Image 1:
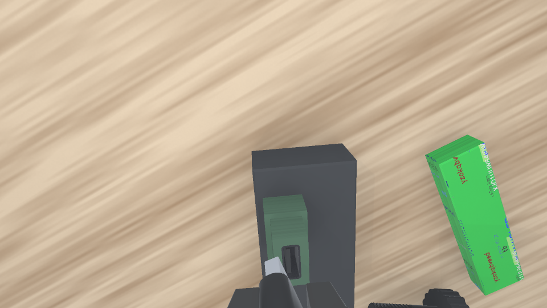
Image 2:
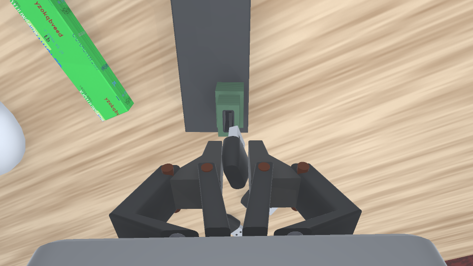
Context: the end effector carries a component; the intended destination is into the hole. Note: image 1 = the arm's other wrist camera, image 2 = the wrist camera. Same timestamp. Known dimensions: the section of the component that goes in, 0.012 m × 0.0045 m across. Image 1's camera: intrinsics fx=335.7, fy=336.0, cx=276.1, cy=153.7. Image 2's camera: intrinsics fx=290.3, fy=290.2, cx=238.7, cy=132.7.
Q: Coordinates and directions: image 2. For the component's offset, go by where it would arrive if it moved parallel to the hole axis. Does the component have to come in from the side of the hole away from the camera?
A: Yes
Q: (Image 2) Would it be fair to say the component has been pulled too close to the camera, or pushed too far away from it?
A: pushed
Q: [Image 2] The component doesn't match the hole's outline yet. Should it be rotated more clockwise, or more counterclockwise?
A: It should be rotated more clockwise.
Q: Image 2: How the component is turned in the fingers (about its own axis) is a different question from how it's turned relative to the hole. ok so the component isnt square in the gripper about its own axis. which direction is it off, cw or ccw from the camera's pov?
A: ccw
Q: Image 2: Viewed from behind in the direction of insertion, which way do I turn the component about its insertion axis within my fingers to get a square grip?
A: Clockwise
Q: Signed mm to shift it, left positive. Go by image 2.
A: 5.1 mm
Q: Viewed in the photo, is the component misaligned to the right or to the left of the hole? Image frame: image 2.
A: Right
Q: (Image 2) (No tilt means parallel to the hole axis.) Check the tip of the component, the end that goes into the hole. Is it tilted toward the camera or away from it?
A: Toward the camera
